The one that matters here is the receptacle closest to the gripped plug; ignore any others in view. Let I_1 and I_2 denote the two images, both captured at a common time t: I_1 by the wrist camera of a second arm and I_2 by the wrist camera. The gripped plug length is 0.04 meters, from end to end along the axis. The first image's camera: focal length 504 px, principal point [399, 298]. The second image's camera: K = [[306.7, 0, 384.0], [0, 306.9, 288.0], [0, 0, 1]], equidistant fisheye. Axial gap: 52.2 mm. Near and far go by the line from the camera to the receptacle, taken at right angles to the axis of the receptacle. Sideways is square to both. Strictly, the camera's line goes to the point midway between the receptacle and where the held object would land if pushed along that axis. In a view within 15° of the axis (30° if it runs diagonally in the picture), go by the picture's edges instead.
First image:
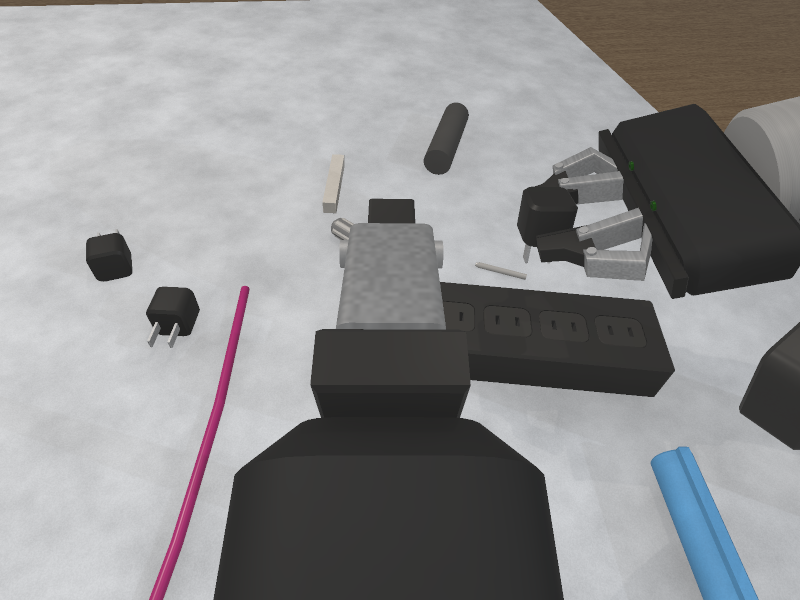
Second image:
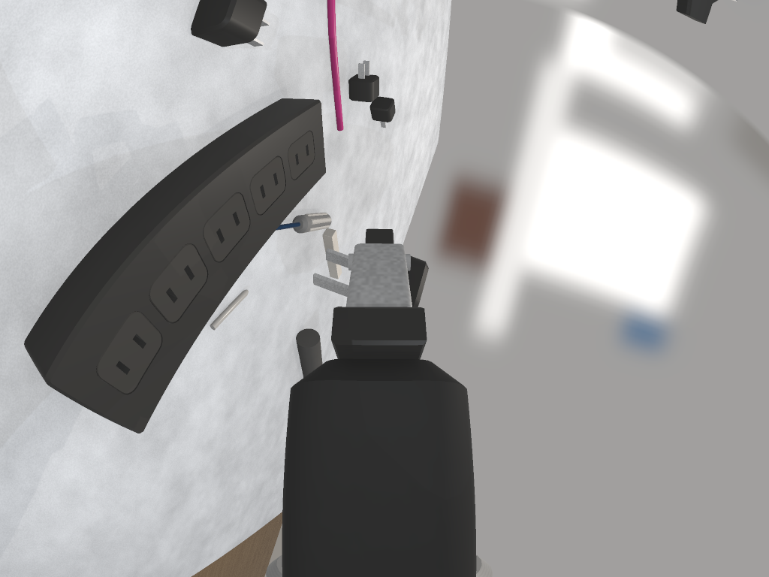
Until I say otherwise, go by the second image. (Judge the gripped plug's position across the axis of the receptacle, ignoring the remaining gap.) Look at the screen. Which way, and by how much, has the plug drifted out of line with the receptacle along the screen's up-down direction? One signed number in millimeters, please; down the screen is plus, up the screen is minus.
+5.8 mm

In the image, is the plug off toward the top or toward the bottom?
Bottom

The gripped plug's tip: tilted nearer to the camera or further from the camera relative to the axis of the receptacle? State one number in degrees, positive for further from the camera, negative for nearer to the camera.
-9.2

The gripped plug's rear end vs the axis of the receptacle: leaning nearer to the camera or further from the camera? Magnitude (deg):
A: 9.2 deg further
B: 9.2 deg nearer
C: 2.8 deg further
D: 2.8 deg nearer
A

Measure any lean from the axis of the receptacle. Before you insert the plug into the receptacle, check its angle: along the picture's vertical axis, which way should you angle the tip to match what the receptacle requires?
Down

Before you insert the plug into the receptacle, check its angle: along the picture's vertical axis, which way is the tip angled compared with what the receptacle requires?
Up

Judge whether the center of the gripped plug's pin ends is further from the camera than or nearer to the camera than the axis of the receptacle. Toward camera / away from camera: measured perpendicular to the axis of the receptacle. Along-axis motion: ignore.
Nearer

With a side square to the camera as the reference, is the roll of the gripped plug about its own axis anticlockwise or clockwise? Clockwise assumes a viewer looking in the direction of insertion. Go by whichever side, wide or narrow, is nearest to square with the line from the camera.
Clockwise

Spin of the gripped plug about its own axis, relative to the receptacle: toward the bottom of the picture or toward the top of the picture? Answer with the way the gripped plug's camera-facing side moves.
Down
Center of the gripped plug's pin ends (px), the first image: [536, 260]
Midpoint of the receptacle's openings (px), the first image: [507, 320]
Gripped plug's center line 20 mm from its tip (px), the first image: [543, 229]
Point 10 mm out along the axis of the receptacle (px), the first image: [510, 310]
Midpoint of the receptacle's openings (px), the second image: [228, 227]
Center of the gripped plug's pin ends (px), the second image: [320, 265]
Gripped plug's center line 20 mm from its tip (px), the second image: [367, 283]
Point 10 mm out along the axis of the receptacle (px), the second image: [244, 231]
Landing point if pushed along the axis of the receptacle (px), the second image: [222, 238]
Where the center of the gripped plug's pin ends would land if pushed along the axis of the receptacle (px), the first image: [516, 319]

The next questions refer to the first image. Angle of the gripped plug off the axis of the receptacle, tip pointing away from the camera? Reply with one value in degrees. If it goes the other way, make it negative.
-8.8

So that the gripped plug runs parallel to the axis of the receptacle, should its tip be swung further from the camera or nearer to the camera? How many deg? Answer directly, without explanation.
Further, 8.8 deg
